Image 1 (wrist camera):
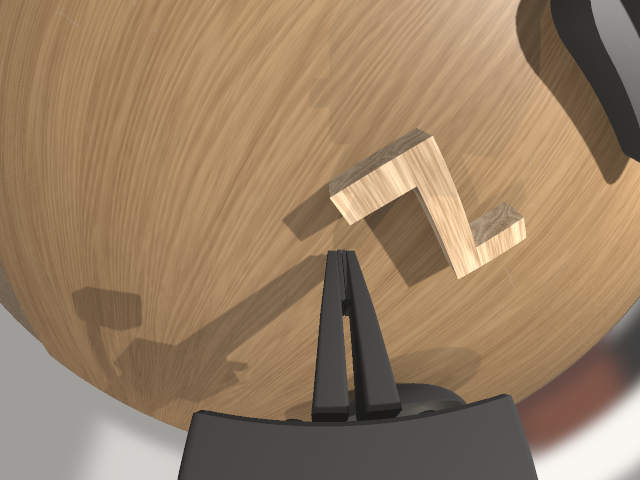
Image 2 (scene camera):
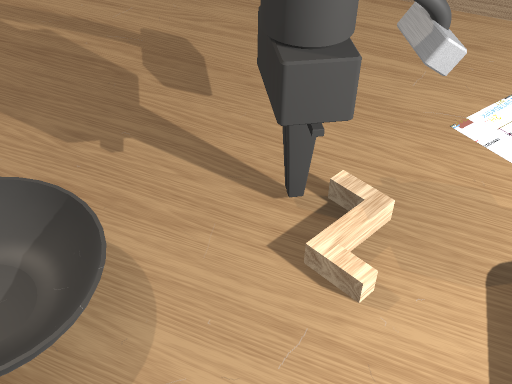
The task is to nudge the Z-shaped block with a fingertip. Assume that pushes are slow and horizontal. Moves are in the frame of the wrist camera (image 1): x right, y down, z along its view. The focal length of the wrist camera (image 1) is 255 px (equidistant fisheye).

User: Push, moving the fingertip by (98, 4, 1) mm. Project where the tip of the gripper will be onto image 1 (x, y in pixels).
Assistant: (485, 260)

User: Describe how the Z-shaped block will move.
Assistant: It slides, and turns counterclockwise by about 15° (seen from above).

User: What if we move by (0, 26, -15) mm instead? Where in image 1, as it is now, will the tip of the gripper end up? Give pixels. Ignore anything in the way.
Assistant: (342, 310)

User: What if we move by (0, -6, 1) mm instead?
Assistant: (340, 246)

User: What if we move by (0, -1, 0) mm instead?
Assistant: (340, 256)
